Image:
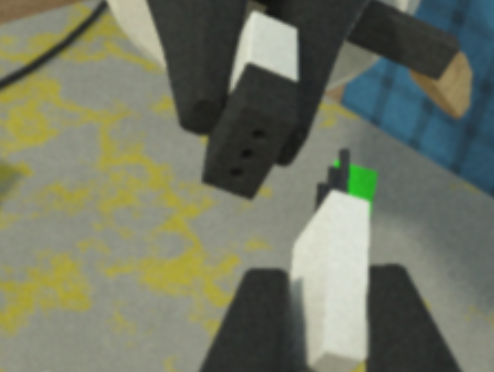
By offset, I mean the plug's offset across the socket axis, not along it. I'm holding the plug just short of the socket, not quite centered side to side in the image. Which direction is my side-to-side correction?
Leftward.

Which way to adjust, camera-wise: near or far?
Near.

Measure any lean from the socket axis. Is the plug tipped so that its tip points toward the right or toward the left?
Its tip points toward the right.

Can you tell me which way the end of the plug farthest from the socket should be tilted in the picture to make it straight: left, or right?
Right

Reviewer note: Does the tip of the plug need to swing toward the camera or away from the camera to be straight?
The tip needs to swing 7° away from the camera.

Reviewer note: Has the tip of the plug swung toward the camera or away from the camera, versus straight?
The tip has swung 7° toward the camera.

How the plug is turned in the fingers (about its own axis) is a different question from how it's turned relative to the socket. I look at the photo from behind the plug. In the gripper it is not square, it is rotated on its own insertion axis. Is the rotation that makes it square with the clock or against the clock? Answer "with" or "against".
against
